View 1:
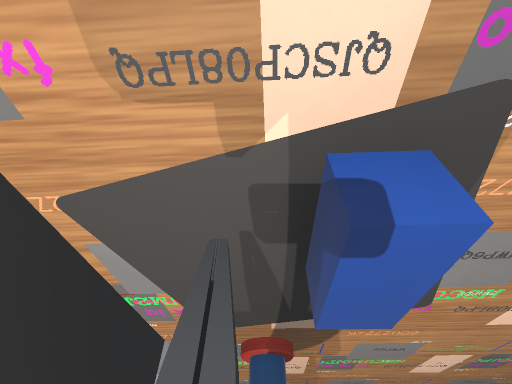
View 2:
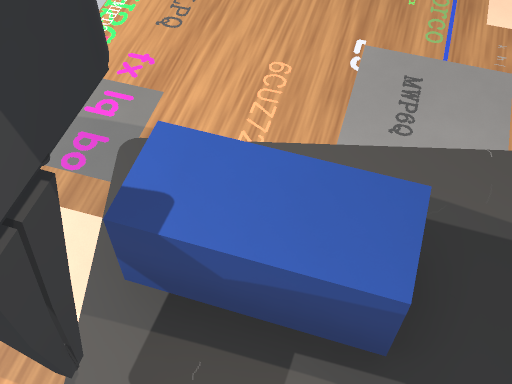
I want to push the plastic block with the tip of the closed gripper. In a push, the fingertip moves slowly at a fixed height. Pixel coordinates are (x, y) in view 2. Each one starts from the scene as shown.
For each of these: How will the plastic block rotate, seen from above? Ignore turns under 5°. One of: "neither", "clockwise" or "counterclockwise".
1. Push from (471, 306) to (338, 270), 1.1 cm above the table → neither
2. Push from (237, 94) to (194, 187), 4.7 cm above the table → counterclockwise
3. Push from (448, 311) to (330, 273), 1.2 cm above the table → neither
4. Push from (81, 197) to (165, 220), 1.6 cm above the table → neither
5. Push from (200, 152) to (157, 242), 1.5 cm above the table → counterclockwise
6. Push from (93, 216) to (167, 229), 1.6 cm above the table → neither
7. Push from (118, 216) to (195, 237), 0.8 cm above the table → neither
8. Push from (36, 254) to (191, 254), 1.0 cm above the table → neither
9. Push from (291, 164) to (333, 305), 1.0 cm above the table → clockwise
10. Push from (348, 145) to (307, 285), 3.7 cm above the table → clockwise
